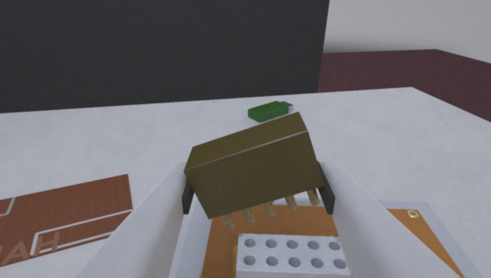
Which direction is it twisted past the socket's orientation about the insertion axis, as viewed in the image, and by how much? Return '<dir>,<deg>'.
counterclockwise,2
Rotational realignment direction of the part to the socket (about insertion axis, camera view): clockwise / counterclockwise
clockwise
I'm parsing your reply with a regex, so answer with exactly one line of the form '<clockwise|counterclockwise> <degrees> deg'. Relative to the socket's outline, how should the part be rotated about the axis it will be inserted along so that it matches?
clockwise 2 deg
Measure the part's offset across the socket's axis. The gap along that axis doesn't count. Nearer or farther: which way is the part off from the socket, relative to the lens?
Farther
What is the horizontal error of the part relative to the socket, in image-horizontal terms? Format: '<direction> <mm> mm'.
left 9.6 mm
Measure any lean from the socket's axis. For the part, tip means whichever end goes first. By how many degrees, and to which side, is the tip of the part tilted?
21° to the right
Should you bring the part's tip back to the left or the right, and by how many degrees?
The left, 21°
